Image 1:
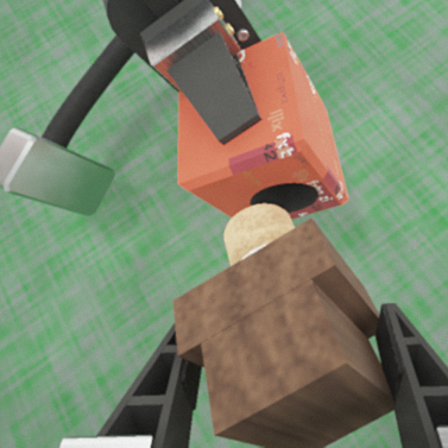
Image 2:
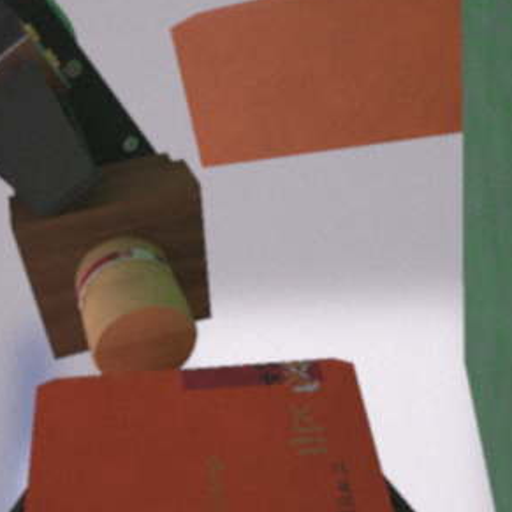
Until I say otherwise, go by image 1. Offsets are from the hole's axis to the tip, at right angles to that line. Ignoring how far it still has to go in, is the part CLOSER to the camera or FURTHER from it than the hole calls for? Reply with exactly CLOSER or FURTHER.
CLOSER

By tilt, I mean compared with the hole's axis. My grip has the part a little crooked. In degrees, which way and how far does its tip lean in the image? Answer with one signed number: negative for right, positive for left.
11°

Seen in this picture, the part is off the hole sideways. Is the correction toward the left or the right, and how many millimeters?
Toward the right, 11 mm

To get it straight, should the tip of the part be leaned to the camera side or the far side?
Lean it 19° to the camera side.
